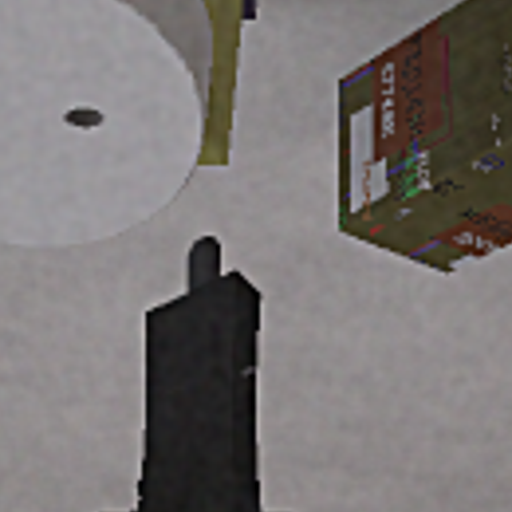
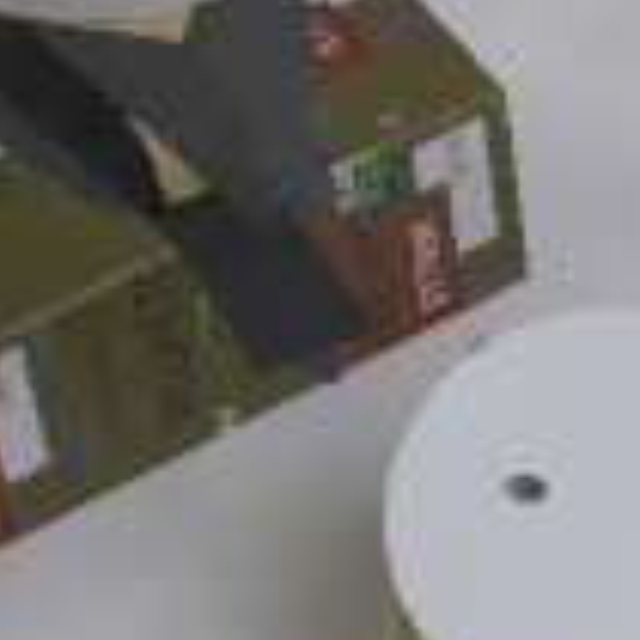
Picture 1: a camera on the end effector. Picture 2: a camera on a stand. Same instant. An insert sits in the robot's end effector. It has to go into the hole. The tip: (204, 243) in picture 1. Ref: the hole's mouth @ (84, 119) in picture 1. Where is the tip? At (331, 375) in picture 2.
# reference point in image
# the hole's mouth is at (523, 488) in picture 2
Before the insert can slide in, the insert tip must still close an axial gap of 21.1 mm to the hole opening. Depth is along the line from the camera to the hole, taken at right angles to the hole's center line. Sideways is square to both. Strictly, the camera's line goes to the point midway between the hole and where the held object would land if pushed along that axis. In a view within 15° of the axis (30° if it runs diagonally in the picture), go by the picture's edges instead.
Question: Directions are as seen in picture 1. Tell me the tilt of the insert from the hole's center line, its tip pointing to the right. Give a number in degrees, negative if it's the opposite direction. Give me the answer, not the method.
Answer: -3

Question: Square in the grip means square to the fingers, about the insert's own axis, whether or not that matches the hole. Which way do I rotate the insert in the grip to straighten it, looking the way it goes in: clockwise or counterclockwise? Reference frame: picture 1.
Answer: clockwise

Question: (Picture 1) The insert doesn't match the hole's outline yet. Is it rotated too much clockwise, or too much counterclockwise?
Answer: It's rotated too much counterclockwise.

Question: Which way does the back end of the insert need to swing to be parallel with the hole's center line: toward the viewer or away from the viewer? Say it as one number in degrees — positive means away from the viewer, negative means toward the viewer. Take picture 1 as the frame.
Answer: 1
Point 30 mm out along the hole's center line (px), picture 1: (46, 300)
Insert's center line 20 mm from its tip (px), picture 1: (201, 383)
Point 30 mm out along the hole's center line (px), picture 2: (468, 366)
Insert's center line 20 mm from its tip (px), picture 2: (274, 286)
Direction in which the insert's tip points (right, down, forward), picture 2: [0.20, 0.37, 0.91]
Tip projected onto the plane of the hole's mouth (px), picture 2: (375, 460)
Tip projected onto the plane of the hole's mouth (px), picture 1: (217, 120)

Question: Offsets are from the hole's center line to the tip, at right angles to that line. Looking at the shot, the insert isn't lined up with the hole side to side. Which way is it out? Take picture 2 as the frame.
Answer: Left

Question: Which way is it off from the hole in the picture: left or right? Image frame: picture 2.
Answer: Left
